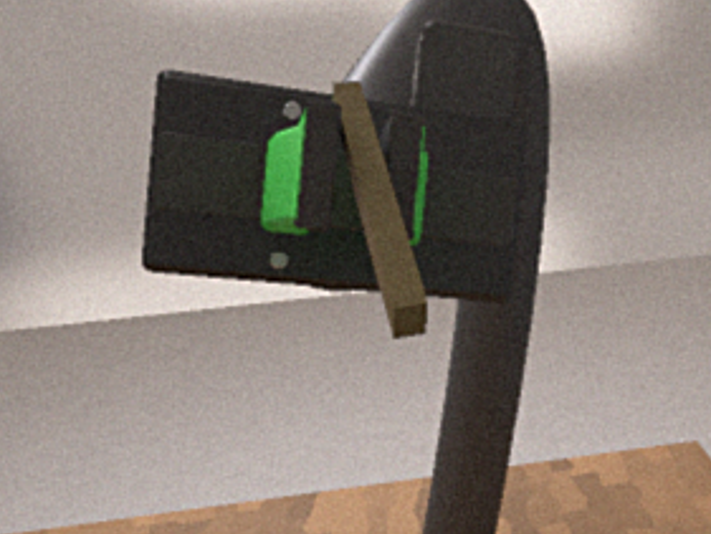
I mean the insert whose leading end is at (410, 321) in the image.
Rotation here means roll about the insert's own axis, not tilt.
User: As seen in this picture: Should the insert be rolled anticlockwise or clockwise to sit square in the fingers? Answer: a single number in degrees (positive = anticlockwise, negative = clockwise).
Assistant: -8
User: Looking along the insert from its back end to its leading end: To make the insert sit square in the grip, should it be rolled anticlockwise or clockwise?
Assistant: anticlockwise
